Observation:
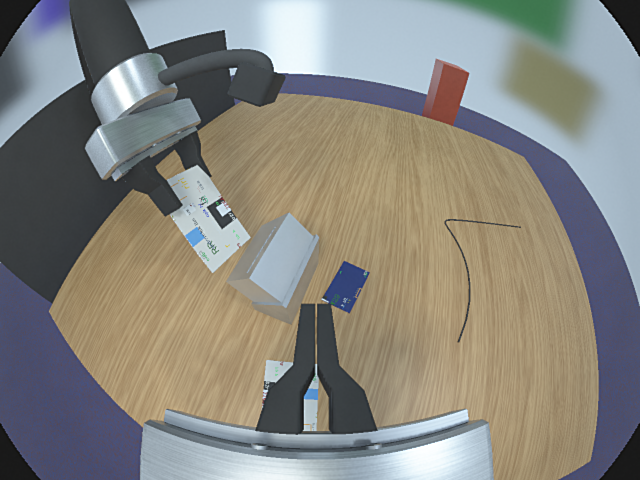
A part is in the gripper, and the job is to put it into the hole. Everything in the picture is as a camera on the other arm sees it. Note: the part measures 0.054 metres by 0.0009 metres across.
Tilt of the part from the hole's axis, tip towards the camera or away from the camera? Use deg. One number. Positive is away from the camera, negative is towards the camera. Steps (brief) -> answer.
If it were straight, the part would be seen about 77° from end-on
It's seen about 82° from end-on
Its rear end leans 82 - 77 = 5° away from the camera, so its tip points towards the camera
So: -5
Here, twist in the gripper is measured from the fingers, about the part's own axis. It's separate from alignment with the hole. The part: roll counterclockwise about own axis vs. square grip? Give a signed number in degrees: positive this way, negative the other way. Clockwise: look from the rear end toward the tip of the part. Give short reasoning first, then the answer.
Across its tip, its midline runs from (213, 272) to (249, 238)
Square in the fingers, that would run from (218, 269) to (245, 241)
So it's rolled about 16° clockwise
So: -16
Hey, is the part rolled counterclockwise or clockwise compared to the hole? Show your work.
Across its tip, its midline runs from (213, 272) to (249, 238)
Matched to the hole, that would run from (212, 272) to (251, 237)
So it's rolled about 8° counterclockwise
So: counterclockwise
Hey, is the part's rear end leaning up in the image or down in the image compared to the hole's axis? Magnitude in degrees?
12 deg up
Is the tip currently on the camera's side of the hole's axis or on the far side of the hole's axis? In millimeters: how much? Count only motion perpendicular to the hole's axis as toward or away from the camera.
Hard to tell from this view: probably between 4.0 mm to the camera's side and 9.0 mm to the far side. I'd look again from closer, or from another side.
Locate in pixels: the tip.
(232, 254)
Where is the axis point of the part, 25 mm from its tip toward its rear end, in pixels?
(215, 231)
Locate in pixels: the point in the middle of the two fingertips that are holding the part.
(189, 194)
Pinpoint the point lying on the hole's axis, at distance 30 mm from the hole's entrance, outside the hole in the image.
(237, 226)
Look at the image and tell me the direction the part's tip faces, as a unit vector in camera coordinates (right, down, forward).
[0.52, 0.80, 0.30]
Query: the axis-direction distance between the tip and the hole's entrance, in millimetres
17.1
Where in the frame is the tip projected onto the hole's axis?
(248, 235)
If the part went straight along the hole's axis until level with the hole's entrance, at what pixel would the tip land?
(246, 265)
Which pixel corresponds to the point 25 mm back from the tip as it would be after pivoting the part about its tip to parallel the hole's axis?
(211, 235)
